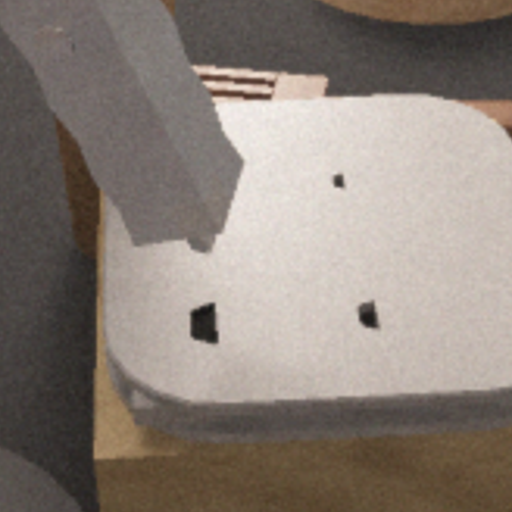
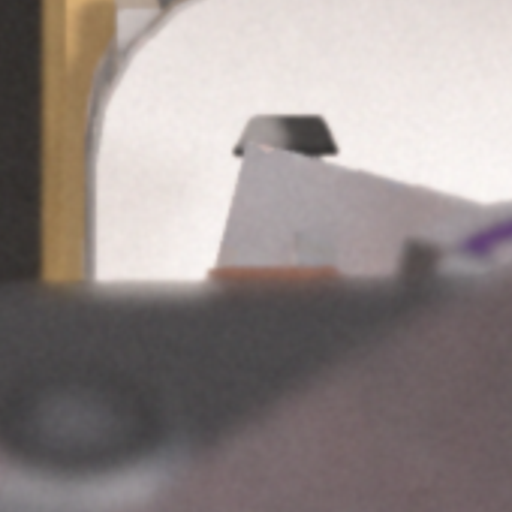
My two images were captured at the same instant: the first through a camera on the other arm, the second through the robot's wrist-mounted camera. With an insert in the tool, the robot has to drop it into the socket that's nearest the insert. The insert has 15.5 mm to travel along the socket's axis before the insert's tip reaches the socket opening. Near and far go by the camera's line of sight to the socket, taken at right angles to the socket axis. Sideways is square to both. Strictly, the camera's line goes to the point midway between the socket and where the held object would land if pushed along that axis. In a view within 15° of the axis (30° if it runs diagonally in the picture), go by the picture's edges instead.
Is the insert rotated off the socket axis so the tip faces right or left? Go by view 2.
left
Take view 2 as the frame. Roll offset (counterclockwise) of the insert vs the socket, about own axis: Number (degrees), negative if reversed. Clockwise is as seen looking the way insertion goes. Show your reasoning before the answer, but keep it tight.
Across its tip, its midline runs from (296, 273) to (308, 226)
Matched to the socket, that would run from (303, 274) to (301, 225)
So it's rolled about 17° clockwise
So: -17
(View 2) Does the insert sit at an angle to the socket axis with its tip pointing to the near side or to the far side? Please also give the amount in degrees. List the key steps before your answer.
Tip at (302, 249)
10 mm back along its center line: (336, 267)
If it were straight, that would be at (335, 332)
The difference has a component of 53.7 px to the near side
At about 15.97 px/mm, that's 53.7 / 15.97 = 3.4 mm
Its rear end leans asin(3.4 / 10) = 20° that way, so its tip points to the far side
So: 20° to the far side
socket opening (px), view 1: (203, 323)
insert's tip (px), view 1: (207, 234)
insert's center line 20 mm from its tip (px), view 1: (132, 99)
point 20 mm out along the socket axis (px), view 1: (199, 193)
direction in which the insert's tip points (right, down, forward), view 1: [0.41, 0.71, 0.57]
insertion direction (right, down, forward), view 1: [0.04, 0.78, 0.63]
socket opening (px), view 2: (286, 136)
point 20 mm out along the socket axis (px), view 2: (346, 274)
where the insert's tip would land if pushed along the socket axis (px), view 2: (260, 146)
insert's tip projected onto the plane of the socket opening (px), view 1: (210, 333)
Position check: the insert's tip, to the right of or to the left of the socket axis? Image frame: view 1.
right
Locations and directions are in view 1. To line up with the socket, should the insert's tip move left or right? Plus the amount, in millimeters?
0.8 mm left
